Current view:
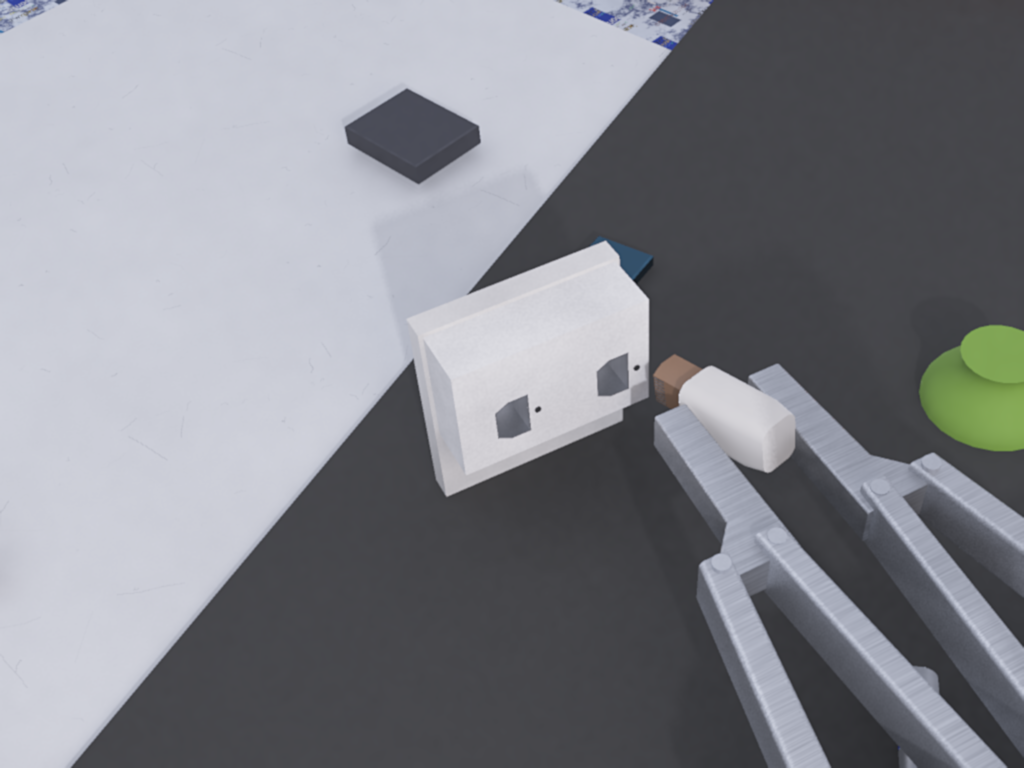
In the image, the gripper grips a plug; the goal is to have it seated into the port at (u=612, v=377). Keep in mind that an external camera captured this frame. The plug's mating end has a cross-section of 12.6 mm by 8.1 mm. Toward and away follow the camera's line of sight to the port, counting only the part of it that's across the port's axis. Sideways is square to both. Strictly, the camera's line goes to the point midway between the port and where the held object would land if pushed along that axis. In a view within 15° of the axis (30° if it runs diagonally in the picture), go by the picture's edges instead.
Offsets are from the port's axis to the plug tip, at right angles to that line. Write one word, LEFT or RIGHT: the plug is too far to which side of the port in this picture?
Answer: RIGHT
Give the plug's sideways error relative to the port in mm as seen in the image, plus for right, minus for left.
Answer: +10.3 mm
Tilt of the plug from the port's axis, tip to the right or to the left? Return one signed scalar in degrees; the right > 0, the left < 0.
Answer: -17.1
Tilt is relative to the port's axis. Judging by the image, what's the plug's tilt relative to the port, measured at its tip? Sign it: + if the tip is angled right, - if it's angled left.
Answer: -17.1°
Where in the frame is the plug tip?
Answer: (665, 379)
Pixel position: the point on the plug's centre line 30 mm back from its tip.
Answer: (750, 427)
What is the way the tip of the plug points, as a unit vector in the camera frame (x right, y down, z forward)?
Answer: [-0.64, -0.40, 0.65]
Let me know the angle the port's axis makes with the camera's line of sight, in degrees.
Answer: 52.5°
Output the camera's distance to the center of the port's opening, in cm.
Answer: 35.1 cm
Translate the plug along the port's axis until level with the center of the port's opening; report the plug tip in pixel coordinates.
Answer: (650, 362)
